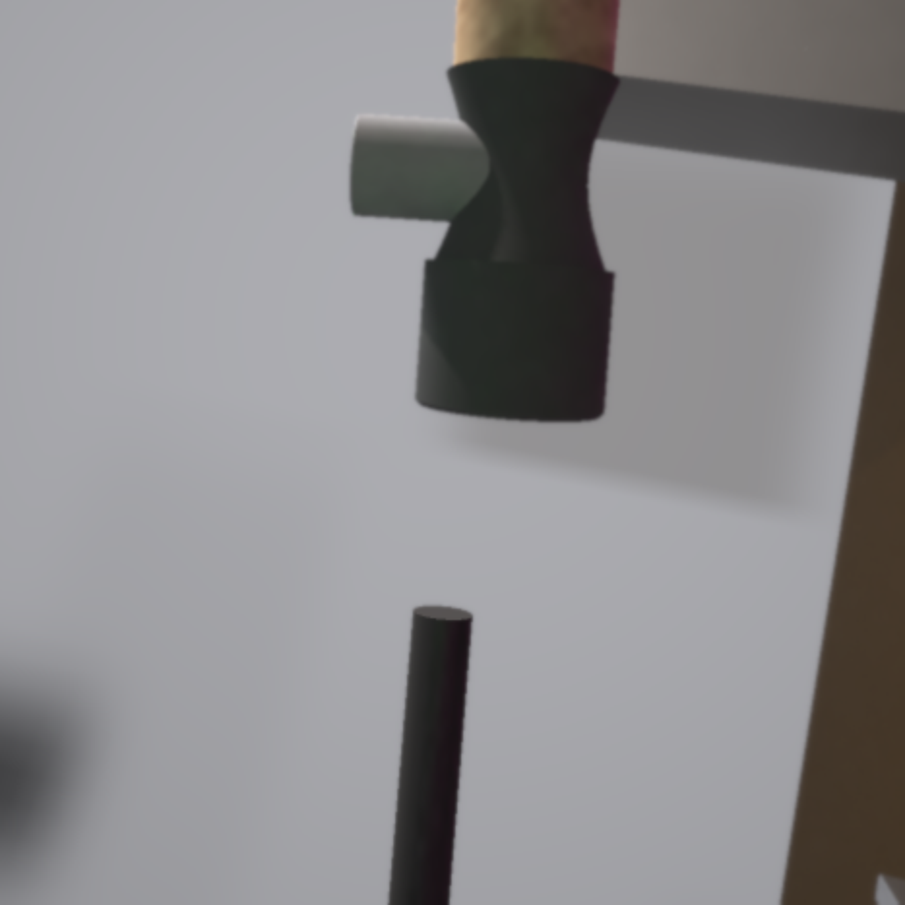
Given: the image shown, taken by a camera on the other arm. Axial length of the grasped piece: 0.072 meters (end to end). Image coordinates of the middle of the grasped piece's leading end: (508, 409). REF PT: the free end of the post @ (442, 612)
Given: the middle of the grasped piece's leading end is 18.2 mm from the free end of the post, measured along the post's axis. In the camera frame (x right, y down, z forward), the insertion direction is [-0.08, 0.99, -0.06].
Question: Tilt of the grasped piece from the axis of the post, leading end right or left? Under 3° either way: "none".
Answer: none

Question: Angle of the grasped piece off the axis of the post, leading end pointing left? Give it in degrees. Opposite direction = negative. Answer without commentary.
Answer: -0.6

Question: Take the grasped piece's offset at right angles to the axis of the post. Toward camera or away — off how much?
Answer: 24.4 mm toward the camera.

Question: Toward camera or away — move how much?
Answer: 24.4 mm away from the camera.

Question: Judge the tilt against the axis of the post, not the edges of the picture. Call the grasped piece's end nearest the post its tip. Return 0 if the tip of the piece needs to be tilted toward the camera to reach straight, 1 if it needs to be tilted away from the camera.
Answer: 0

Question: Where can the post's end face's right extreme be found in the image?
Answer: (472, 615)

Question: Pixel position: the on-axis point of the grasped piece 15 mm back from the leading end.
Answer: (525, 171)

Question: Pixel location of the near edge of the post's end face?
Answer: (441, 619)

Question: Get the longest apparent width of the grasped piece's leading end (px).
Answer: 190 px

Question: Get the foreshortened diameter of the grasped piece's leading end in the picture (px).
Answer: 20 px

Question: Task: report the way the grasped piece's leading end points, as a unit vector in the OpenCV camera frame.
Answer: [-0.07, 1.00, 0.03]

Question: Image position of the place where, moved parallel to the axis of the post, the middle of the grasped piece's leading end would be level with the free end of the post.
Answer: (485, 704)

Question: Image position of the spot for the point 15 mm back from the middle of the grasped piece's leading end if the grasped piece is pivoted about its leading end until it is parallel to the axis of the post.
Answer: (527, 175)

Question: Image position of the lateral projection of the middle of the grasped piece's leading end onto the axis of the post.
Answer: (460, 401)
